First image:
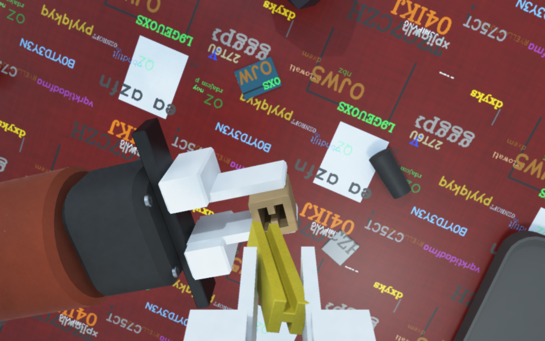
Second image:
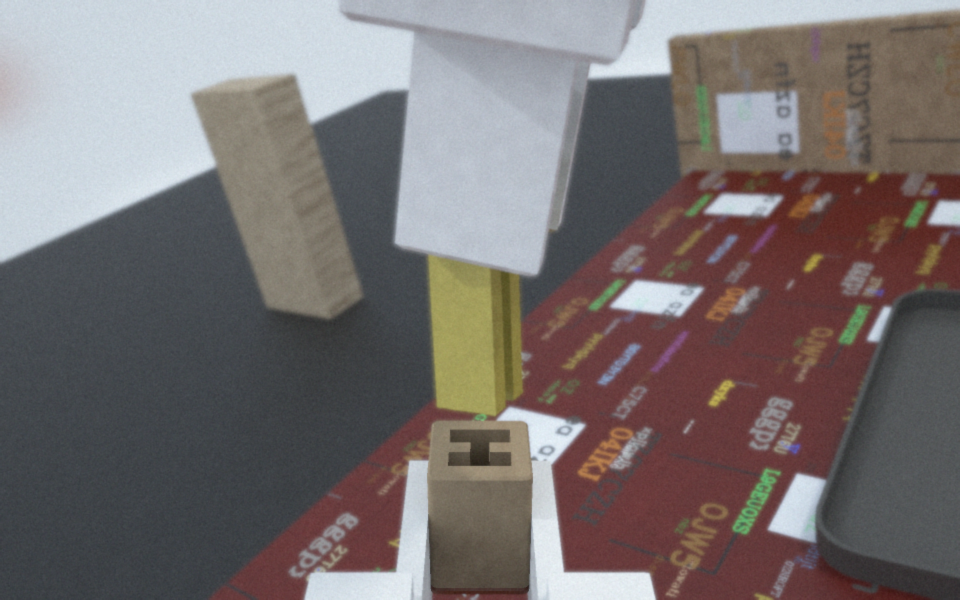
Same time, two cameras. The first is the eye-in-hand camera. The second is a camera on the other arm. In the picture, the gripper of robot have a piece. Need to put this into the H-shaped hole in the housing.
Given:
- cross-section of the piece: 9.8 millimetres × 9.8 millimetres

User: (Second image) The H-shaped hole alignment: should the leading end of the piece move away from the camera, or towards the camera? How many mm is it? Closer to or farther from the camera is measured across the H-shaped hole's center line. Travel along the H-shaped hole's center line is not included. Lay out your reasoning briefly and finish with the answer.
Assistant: The second image: tip at (480, 401), H-shaped hole at (480, 447)
The first image: tip at (262, 234), H-shaped hole at (273, 217)
Let g be the gap along the axis, d the offset away from the second image's camera, and s the offset to the right in the second image
s ≈ 0.1 mm
In the second image it looks 6.9 mm out along the axis: 0.82 g + 0.57 d = 6.9
In the first image it looks -3.9 mm across the axis (right is positive): 0.97 d + 0.26 s = -3.9
Solving: g = 11.2 mm, d = -4.0 mm
Final answer: 4.0 mm away

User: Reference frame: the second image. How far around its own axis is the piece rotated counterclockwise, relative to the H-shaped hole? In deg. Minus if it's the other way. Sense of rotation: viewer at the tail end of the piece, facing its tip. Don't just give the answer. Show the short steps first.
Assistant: Across its tip, its midline runs from (452, 396) to (509, 405)
Matched to the H-shaped hole, that would run from (448, 402) to (512, 399)
So it's rolled about 26° clockwise
Final answer: -26

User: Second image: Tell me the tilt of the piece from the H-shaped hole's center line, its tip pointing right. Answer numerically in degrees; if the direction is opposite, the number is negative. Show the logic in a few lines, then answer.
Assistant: Tip at (480, 401)
10 mm back along its center line: (477, 338)
If it were straight, that would be at (480, 343)
The difference has a component of 2.8 px left
At about 6.72 px/mm, that's 2.8 / 6.72 = 0.4 mm
Its tail end leans asin(0.4 / 10) = 2° that way, so its tip points right
Final answer: 2

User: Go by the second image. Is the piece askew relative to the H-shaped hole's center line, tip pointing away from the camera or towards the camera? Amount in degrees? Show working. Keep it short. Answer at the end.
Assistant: If it were straight, the piece would be seen about 58° from end-on
It's seen about 68° from end-on
Its tail end leans 68 - 58 = 10° away from the camera, so its tip points towards the camera
Final answer: 10 degrees towards

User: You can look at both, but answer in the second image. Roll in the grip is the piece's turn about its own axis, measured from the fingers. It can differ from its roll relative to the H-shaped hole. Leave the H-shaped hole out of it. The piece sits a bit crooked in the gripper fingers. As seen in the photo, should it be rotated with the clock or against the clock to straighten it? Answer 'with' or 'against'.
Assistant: against
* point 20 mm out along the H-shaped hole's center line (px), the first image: (272, 244)
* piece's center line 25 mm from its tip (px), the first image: (272, 267)
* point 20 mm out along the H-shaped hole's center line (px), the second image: (480, 338)
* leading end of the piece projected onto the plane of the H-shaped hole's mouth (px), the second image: (480, 461)
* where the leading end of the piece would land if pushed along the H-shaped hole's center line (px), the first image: (263, 220)

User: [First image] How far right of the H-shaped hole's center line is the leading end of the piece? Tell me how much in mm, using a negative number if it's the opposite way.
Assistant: -3.8
